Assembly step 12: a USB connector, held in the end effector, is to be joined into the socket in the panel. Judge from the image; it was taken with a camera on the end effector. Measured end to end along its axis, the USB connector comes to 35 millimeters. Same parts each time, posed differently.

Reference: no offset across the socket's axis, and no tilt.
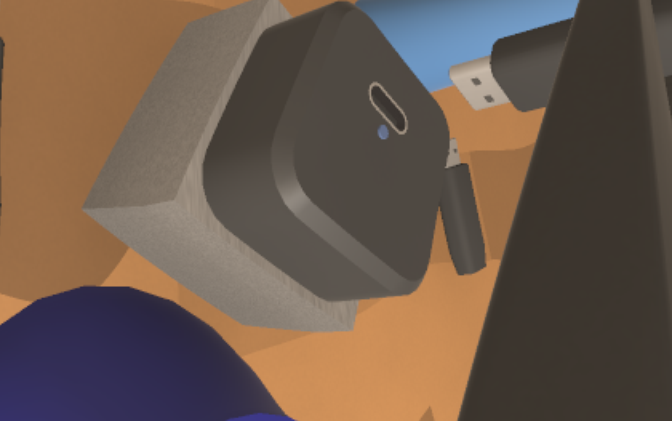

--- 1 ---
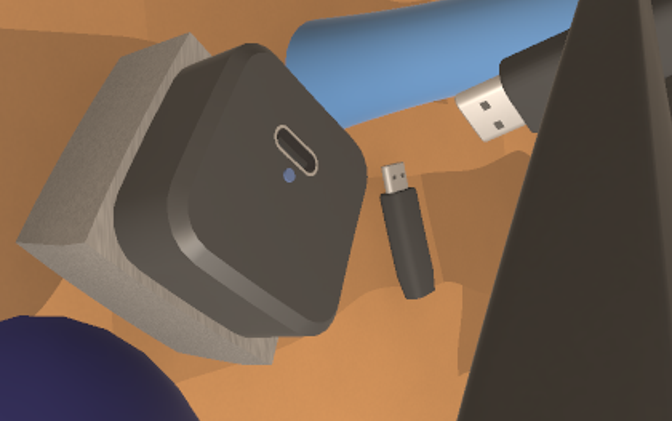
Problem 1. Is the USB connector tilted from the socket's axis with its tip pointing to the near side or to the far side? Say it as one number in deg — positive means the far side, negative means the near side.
-9
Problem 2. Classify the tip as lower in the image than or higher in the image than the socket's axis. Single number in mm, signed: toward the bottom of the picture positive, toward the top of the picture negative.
1.4
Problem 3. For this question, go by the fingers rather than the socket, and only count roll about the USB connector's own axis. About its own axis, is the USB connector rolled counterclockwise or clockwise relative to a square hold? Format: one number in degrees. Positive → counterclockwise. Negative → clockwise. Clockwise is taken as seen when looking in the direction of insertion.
-6
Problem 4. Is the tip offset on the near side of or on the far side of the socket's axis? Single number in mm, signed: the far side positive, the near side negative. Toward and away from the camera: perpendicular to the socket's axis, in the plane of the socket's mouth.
3.2

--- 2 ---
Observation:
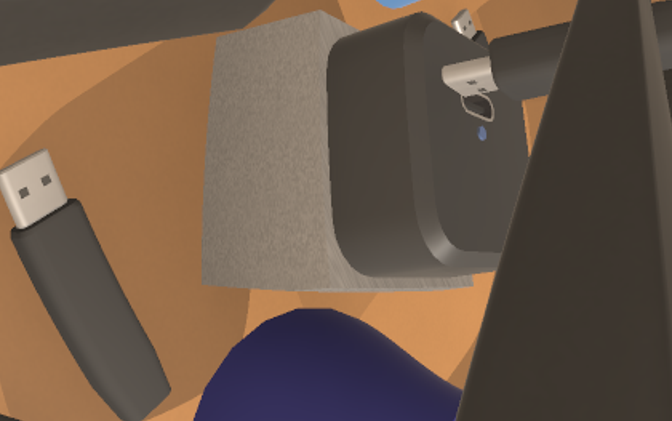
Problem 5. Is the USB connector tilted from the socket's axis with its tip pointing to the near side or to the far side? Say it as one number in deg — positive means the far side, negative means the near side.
-8
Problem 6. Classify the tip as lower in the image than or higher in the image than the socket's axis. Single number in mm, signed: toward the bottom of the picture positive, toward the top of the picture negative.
-3.8
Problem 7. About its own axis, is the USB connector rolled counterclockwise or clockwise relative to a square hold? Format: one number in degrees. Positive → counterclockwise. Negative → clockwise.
27
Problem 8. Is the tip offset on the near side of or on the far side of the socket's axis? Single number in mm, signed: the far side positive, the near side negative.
-10.1

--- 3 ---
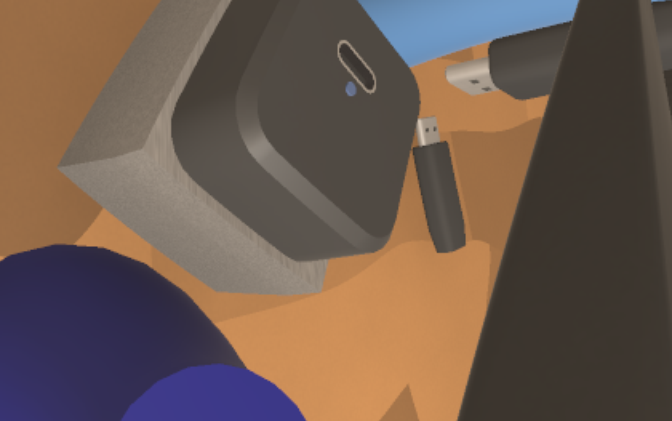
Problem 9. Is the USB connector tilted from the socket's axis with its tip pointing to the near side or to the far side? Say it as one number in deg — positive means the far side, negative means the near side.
0
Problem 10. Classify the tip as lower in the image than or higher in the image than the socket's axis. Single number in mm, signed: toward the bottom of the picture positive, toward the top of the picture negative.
6.0
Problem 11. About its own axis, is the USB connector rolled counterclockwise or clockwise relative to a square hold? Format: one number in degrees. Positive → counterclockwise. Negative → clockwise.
25

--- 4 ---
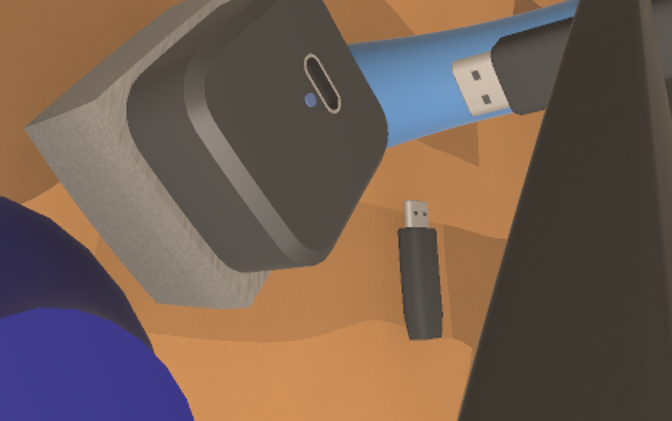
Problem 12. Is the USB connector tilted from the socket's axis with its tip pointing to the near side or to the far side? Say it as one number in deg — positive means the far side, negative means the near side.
0
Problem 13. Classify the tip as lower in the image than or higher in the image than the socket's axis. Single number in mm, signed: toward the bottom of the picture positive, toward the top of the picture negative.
6.1
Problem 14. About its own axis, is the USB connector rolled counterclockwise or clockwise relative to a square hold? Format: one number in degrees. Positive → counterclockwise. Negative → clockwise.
-24
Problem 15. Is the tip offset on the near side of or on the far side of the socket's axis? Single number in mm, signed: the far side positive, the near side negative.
2.6

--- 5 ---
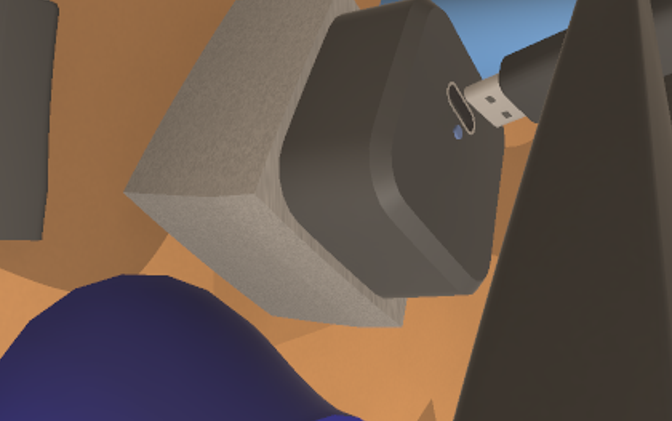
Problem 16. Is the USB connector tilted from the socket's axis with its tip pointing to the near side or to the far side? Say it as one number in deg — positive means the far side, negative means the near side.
12
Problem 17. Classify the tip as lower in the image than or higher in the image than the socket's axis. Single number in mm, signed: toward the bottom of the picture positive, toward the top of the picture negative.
0.3
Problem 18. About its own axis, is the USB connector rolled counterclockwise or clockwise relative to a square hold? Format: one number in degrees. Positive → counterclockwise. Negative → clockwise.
0
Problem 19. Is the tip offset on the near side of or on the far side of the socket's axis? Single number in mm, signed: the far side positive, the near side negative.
-1.4

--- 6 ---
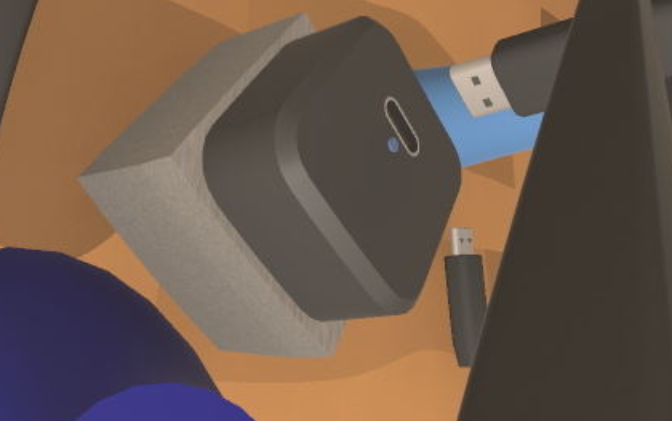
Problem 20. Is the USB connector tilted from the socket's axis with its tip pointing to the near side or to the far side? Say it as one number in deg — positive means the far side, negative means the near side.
-1
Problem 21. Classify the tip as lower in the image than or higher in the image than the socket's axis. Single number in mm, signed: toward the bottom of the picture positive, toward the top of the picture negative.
-2.4
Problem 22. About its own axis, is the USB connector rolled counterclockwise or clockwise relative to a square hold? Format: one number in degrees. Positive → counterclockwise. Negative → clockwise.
-14
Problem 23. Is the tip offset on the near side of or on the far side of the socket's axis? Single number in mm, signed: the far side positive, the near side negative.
-1.2

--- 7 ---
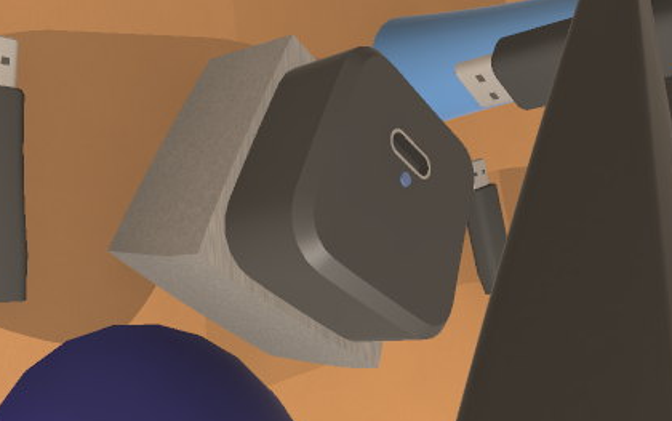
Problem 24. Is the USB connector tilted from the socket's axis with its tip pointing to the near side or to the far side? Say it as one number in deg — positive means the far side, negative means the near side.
3
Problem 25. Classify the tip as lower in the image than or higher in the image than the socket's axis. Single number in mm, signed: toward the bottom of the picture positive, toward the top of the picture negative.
-7.5
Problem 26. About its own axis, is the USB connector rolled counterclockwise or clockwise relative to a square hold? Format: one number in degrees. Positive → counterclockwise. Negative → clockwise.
-3
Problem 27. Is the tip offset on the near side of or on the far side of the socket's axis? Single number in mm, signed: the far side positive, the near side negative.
3.0
